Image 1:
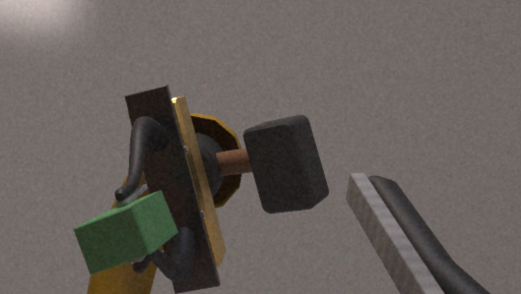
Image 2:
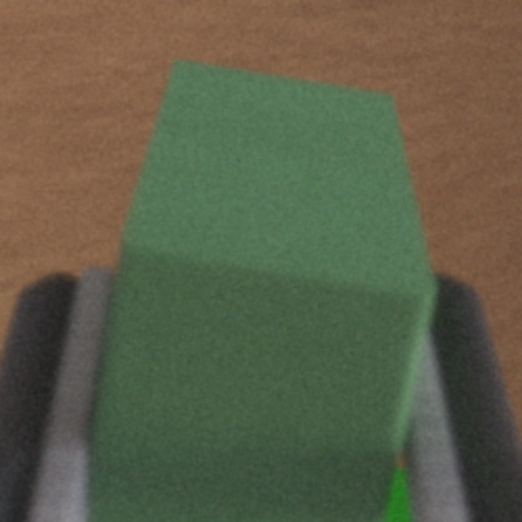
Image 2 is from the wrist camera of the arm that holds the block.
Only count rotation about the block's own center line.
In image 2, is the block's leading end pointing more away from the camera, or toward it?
Away

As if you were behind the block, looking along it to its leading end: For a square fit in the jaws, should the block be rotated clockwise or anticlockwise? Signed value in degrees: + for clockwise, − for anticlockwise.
-9

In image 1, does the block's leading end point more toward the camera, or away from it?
Toward
